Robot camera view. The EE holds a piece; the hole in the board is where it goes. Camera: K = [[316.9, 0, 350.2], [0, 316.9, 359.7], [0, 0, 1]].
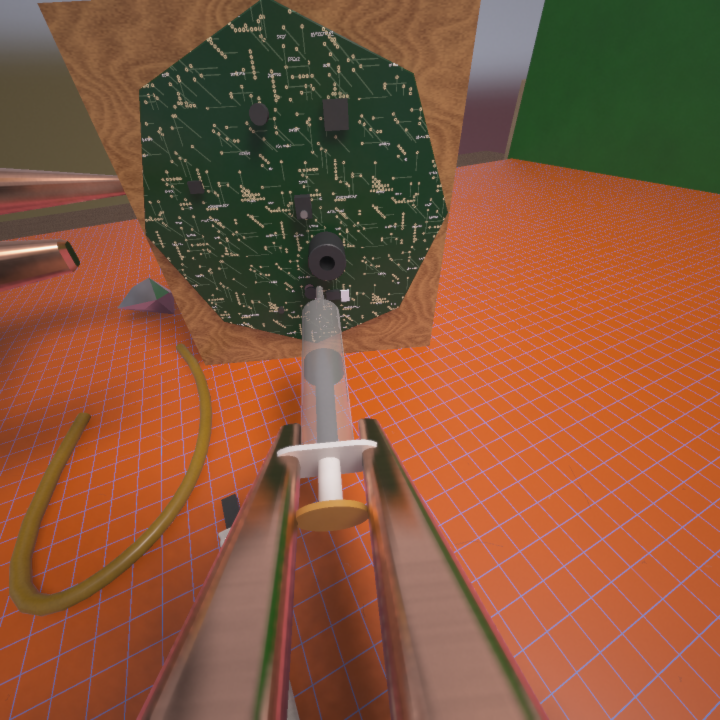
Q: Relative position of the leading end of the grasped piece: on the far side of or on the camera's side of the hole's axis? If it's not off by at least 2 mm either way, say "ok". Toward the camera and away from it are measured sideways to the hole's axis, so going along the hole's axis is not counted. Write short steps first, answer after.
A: Tip at (319, 288), hole at (327, 263)
Gap along the axis ≈ 10.0 mm
Pushed straight in, it lands at (319, 278)
Its miss has a component of 15.5 px away from the camera
Scale that way ≈ 1.98 px/mm
Offset = 15.5 / 1.98 = 7.8 mm
Answer: far side
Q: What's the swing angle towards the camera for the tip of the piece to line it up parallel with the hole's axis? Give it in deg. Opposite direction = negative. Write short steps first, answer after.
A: Tip at (319, 288)
50 mm back along its center line: (323, 370)
If it were straight, that would be at (320, 359)
The difference has a component of 11.9 px away from the camera
At about 2.17 px/mm, that's 11.9 / 2.17 = 5.5 mm
Its back end leans asin(5.5 / 50) = 6° that way, so its tip points towards the camera
Answer: -6
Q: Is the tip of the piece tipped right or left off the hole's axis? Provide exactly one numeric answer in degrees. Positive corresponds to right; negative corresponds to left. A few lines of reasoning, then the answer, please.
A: Tip at (319, 288)
50 mm back along its center line: (323, 370)
If it were straight, that would be at (320, 359)
The difference has a component of 3.2 px right
At about 2.89 px/mm, that's 3.2 / 2.89 = 1.1 mm
Its back end leans asin(1.1 / 50) = 1° that way, so its tip points left
Answer: -1
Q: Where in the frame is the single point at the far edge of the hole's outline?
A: (327, 270)
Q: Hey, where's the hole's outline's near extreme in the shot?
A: (327, 255)
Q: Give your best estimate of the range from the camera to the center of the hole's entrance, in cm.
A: 15.6 cm
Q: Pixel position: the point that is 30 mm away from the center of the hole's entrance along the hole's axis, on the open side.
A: (329, 294)
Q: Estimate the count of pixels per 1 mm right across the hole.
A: 2.1
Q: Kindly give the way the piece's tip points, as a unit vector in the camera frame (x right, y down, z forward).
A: [-0.10, -0.73, 0.68]
